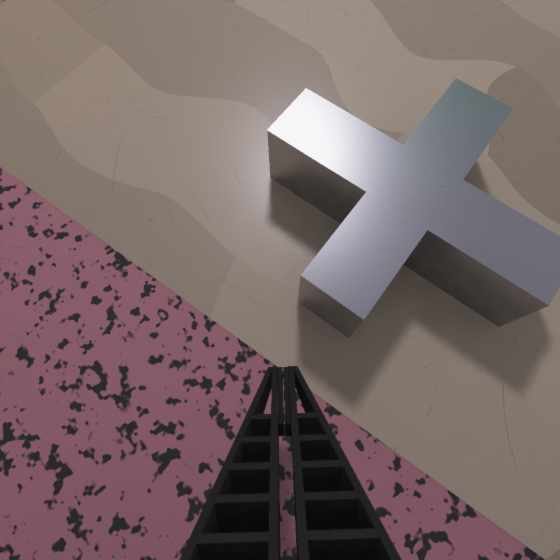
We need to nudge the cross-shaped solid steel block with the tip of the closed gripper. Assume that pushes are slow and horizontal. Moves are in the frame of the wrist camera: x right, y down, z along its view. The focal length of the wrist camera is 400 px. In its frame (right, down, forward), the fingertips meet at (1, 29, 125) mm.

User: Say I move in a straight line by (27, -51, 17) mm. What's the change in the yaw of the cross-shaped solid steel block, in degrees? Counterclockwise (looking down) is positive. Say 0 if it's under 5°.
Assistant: -9

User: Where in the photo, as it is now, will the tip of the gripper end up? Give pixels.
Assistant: (357, 218)

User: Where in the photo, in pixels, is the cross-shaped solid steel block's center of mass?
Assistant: (402, 207)
